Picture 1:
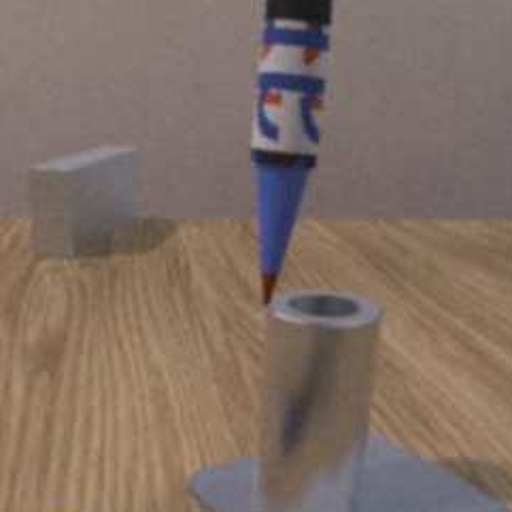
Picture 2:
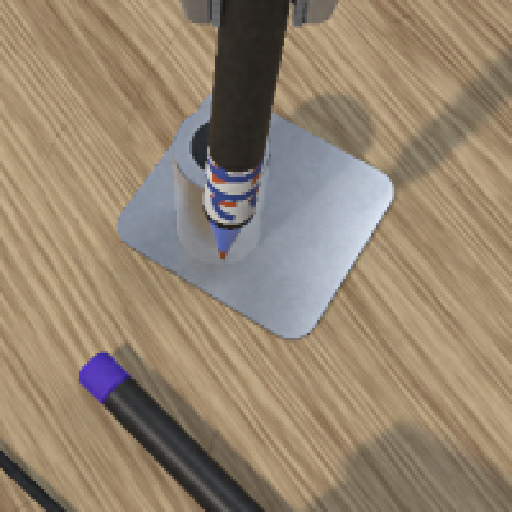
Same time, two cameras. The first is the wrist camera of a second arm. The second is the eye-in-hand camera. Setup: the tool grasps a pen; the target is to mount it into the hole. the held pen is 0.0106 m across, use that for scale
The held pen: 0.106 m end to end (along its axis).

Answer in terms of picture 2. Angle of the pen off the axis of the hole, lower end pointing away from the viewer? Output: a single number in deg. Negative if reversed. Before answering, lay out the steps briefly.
Lower end at (222, 257)
50 mm back along its center line: (238, 133)
If it were straight, that would be at (227, 153)
The difference has a component of 20.4 px away from the viewer
At about 4.93 px/mm, that's 20.4 / 4.93 = 4.1 mm
Its rear end leans asin(4.1 / 50) = 5° that way, so its lower end points toward the viewer
=> -5

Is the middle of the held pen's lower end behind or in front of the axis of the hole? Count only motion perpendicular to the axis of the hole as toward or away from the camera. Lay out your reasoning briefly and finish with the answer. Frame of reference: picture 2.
Picture 2: lower end at (222, 257), hole at (221, 146)
Picture 1: lower end at (266, 305), hole at (324, 305)
Let g be the gap along the axis, d the offset away from picture 2's camera, and s the offset to the right in picture 2
s ≈ 1.1 mm
In picture 2 it looks -24.4 mm out along the axis: 0.47 g + 0.88 d = -24.4
In picture 1 it looks -0.6 mm out along the axis: 0.96 g + 0.28 d - 0.1 s = -0.6
Solving: g = 9.0 mm, d = -32.5 mm
=> In front

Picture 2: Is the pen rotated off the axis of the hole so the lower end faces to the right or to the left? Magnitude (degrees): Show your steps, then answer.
Lower end at (222, 257)
50 mm back along its center line: (238, 133)
If it were straight, that would be at (227, 153)
The difference has a component of 10.7 px to the right
At about 5.58 px/mm, that's 10.7 / 5.58 = 1.9 mm
Its rear end leans asin(1.9 / 50) = 2° that way, so its lower end points to the left
=> Left, 2 degrees

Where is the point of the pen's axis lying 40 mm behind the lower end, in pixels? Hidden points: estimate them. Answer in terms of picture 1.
(294, 57)

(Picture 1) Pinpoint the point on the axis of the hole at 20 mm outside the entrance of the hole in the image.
(331, 208)

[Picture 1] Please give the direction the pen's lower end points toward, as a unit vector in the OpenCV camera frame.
[-0.10, 0.99, 0.14]

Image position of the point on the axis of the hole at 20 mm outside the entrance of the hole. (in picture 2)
(223, 105)

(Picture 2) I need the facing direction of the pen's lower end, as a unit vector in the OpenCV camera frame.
[-0.04, 0.51, 0.86]

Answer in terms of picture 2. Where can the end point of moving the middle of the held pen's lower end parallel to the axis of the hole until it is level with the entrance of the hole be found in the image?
(222, 271)

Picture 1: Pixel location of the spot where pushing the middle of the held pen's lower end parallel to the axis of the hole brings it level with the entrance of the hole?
(262, 355)
